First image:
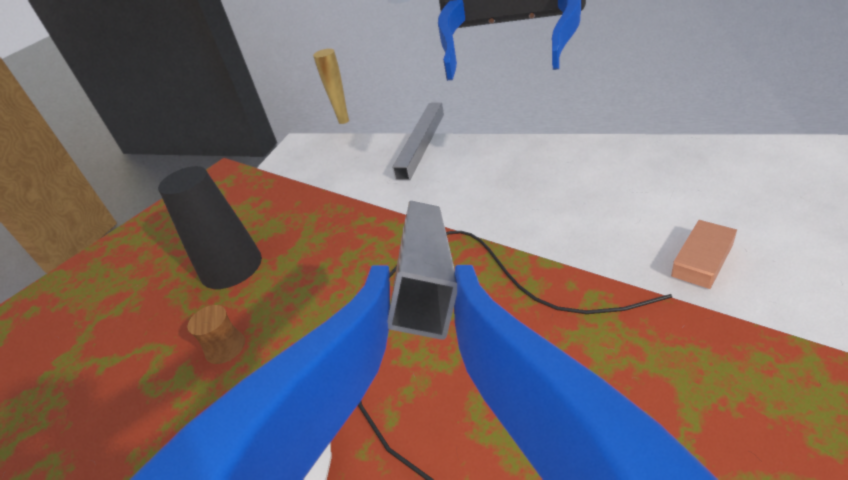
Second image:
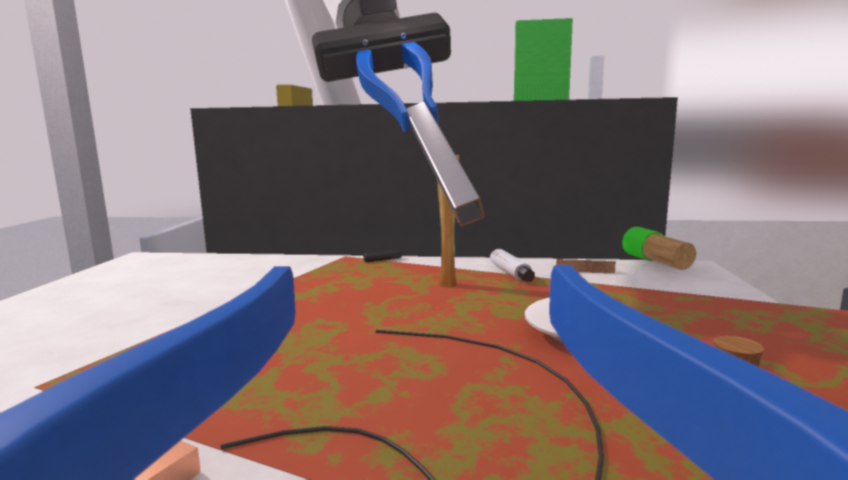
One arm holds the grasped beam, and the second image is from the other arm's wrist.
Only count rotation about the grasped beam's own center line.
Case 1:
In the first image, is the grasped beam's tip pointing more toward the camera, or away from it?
Away

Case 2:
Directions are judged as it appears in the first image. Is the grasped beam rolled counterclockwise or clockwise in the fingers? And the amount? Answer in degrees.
12° clockwise

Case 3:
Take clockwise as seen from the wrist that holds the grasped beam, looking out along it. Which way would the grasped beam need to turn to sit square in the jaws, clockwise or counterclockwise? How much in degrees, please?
12° counterclockwise

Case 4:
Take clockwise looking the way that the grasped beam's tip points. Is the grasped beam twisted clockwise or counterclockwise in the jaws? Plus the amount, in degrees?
12° clockwise

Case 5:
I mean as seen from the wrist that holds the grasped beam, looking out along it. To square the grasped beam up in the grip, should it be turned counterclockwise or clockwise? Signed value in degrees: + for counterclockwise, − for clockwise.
12
